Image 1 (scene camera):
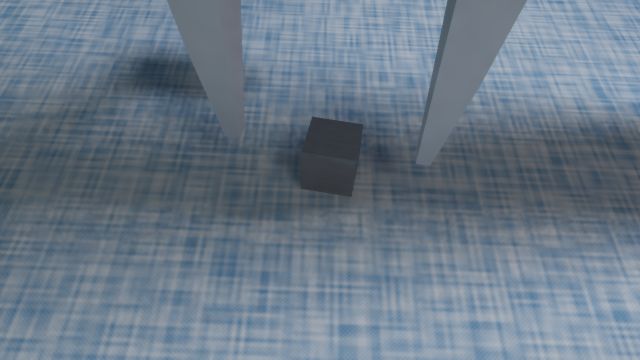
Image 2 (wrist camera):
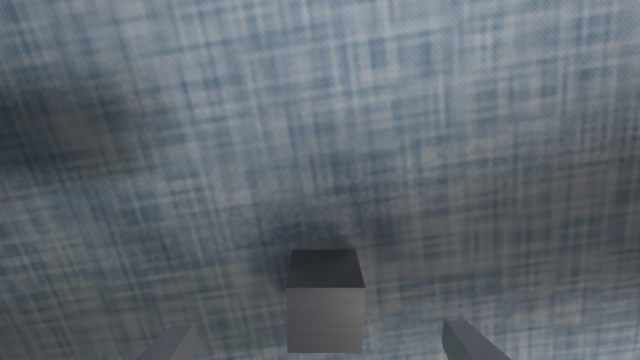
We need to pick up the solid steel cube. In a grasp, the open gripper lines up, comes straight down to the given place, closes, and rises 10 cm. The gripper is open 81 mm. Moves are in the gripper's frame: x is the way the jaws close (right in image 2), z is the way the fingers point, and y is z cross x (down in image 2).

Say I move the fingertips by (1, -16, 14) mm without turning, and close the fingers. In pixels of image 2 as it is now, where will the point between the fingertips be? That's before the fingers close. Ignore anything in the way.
(321, 265)

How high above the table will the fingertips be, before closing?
10 mm

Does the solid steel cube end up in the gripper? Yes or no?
Yes

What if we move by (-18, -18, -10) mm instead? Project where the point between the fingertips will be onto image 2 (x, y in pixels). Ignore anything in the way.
(254, 306)
